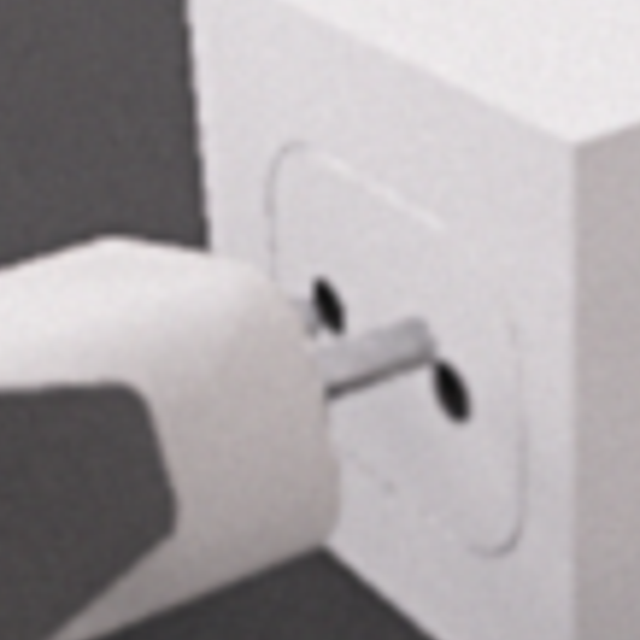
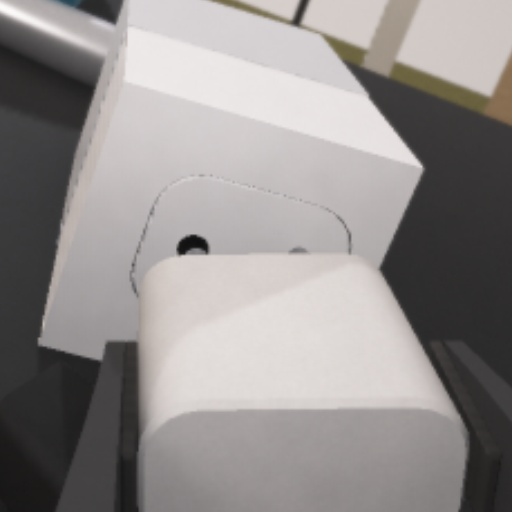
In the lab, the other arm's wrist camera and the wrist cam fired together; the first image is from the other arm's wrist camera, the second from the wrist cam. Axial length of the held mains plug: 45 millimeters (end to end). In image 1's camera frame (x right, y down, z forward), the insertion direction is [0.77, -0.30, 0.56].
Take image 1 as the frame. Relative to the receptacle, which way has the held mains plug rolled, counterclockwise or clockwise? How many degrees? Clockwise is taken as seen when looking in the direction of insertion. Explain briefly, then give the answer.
Across its leading end, its midline runs from [361, 303] to [370, 350]
Matched to the receptacle, that would run from [365, 305] to [366, 348]
So it's rolled about 17° counterclockwise
Final answer: 17° counterclockwise
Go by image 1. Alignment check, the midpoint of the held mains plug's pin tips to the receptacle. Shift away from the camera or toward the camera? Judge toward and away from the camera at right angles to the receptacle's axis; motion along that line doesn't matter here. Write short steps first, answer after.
Image 1: leading end at [365, 327], receptacle at [387, 348]
Image 2: leading end at [246, 256], receptacle at [240, 262]
Let g be the gap along the axis, d the offset away from image 1's camera, and s the offset downward in image 1
s ≈ -2.4 mm
In image 1 it looks 1.1 mm out along the axis: 0.88 g + 0.47 d = 1.1
In image 2 it looks 1.3 mm across the axis (right is positive): -1.0 d + 0.08 s = 1.3
Solving: g = 2.0 mm, d = -1.5 mm
Final answer: away
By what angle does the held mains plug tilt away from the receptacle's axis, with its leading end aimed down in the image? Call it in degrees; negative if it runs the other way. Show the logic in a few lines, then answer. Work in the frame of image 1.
Leading end at [365, 327]
20 mm back along its center line: [162, 398]
If it were straight, that would be at [162, 403]
The difference has a component of 5.0 px up in the image
At about 12.3 px/mm, that's 5.0 / 12.3 = 0.4 mm
Its rear end leans asin(0.4 / 20) = 1° that way, so its leading end points down in the image
Final answer: +1
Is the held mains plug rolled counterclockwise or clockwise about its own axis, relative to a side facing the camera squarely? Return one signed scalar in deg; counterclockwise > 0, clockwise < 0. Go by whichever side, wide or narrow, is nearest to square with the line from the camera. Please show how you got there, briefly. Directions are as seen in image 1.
Across its leading end, its midline runs from [361, 303] to [370, 350]
Square to the camera, that would run from [357, 304] to [373, 349]
So it's rolled about 16° clockwise
Final answer: -16
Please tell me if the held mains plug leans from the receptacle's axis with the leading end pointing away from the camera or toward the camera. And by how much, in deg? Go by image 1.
1° away
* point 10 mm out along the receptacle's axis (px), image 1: [290, 385]
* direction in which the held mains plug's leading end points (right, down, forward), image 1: [0.77, -0.28, 0.57]
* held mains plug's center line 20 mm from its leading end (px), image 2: [266, 334]
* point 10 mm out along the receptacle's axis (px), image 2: [248, 298]
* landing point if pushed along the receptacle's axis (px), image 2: [245, 249]
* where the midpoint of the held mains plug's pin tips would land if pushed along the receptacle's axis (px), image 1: [385, 319]
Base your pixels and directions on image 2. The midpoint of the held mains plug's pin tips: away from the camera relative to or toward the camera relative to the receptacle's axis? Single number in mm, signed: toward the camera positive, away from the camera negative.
+2.5
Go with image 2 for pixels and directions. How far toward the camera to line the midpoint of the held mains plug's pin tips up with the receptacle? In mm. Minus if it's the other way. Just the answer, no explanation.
-2.5
